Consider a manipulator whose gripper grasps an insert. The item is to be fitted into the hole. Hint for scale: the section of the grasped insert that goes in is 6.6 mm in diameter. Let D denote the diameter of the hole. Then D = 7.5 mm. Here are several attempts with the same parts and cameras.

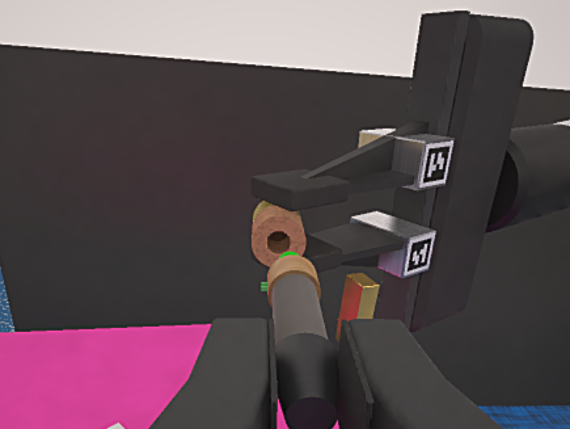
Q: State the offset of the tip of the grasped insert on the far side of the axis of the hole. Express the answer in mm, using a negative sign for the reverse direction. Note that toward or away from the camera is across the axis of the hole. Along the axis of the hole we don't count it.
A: 0
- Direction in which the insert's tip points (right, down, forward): [0.00, -0.48, 0.87]
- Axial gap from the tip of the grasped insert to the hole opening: 15 mm

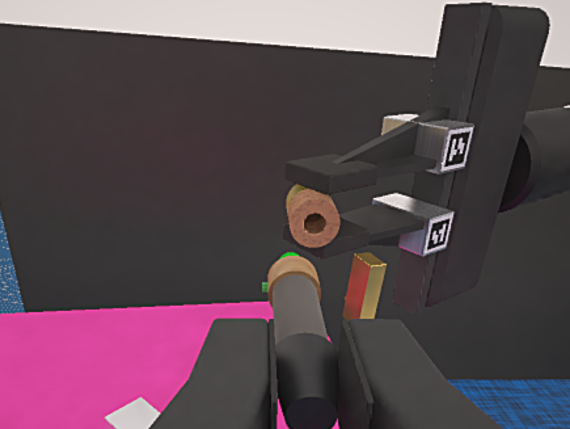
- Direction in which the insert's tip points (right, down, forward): [0.00, -0.48, 0.88]
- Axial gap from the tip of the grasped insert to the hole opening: 29 mm

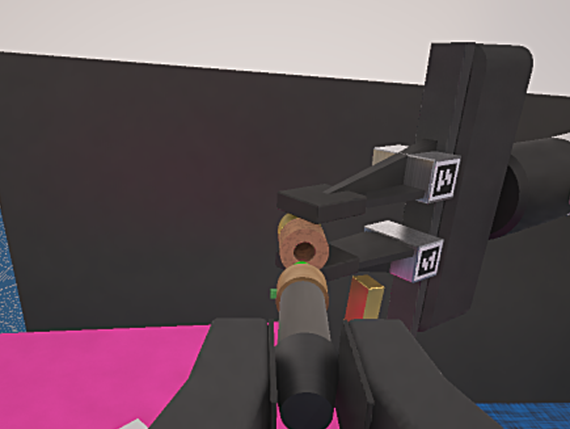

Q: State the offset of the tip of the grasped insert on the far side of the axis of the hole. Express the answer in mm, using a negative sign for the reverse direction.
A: -6
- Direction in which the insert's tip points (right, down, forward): [0.06, -0.43, 0.90]
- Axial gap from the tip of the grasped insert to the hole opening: 29 mm

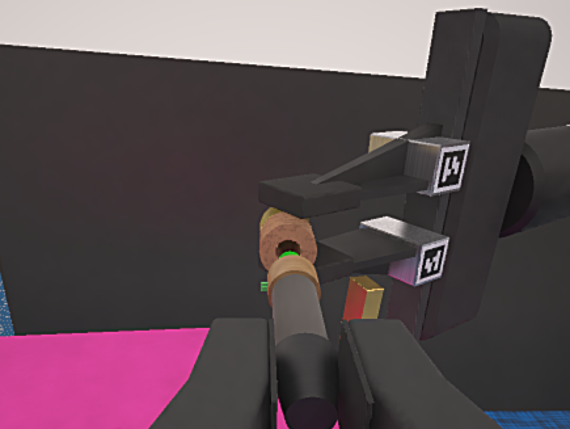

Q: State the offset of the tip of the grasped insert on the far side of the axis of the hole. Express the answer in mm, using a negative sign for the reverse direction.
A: 0
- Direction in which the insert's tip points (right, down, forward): [0.00, -0.48, 0.87]
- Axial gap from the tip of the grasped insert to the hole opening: 7 mm

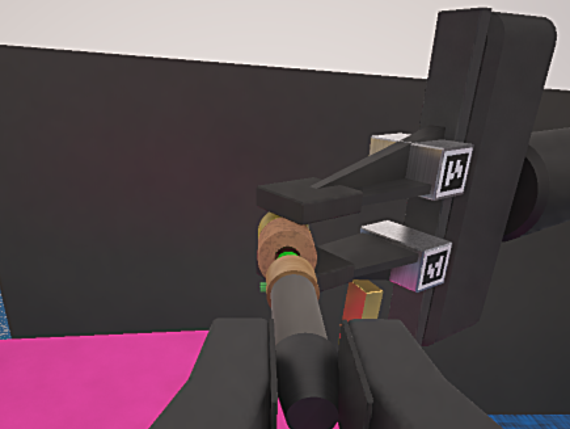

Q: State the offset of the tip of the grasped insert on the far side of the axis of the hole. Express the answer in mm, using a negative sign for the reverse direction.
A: 0
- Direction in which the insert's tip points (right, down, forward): [-0.01, -0.48, 0.88]
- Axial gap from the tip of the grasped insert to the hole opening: 2 mm

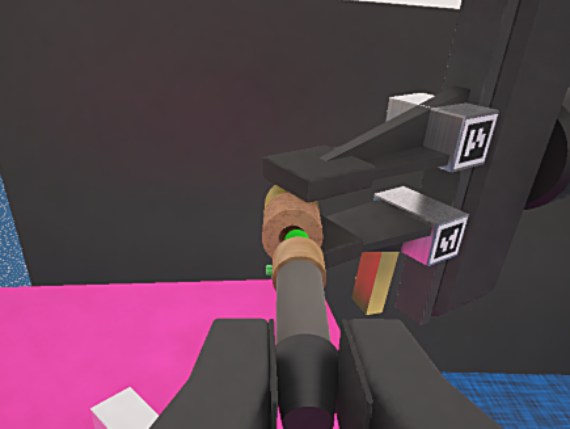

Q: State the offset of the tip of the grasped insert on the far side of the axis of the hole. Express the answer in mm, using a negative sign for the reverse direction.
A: -1
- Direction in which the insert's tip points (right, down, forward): [0.03, -0.59, 0.80]
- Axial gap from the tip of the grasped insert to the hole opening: 2 mm
